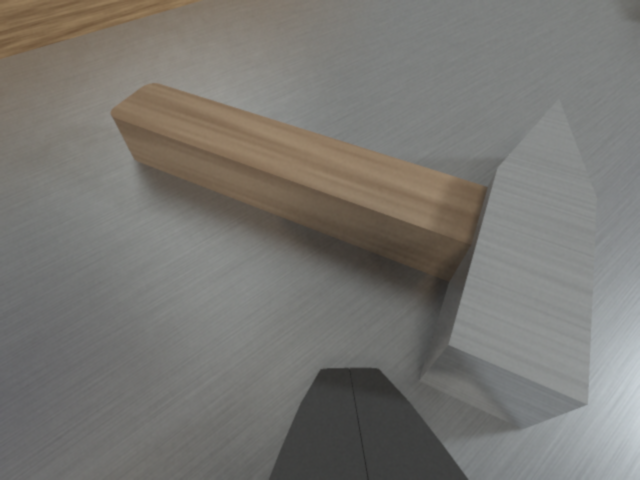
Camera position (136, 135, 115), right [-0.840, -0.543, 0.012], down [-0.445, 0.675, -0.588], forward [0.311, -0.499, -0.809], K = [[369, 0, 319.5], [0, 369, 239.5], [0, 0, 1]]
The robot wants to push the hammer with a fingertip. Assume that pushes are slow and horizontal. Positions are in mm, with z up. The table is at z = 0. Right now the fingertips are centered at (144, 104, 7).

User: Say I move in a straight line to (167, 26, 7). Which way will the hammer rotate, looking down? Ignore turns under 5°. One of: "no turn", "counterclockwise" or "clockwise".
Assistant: clockwise

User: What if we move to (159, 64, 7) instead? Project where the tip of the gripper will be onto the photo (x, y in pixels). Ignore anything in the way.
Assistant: (370, 255)

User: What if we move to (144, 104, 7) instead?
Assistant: (348, 375)

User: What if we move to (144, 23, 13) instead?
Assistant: (456, 189)

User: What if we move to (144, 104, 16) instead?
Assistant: (351, 365)
